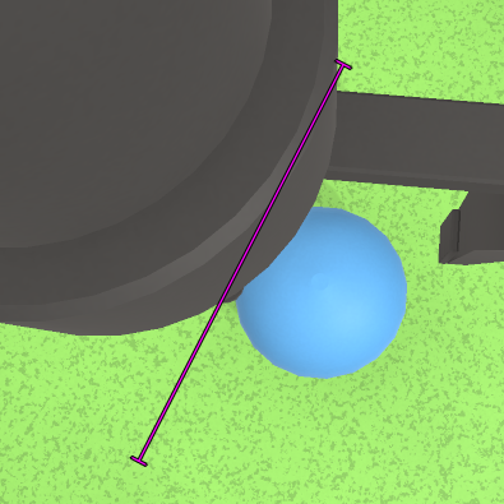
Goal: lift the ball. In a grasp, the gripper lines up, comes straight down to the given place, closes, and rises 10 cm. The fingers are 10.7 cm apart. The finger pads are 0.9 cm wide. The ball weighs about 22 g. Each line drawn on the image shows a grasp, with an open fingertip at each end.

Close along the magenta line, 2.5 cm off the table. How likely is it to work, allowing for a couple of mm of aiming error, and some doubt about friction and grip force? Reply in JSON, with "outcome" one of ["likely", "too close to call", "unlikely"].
{"outcome": "unlikely"}
